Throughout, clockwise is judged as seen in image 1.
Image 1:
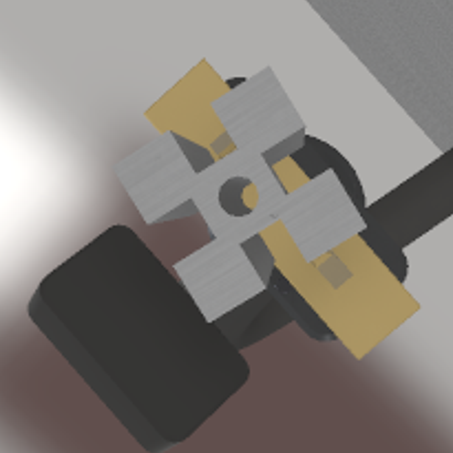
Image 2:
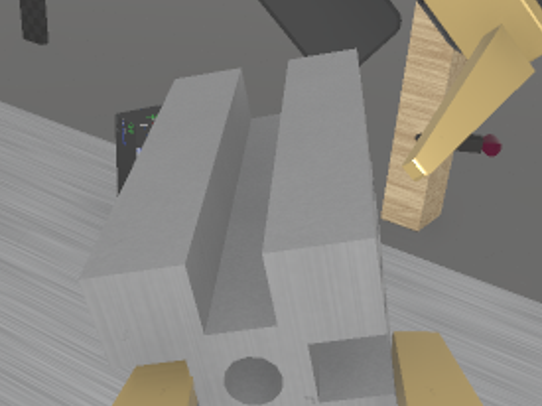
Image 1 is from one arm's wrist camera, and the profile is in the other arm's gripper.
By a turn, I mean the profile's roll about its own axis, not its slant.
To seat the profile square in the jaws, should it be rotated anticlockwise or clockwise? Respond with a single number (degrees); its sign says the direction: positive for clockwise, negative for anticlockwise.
-10
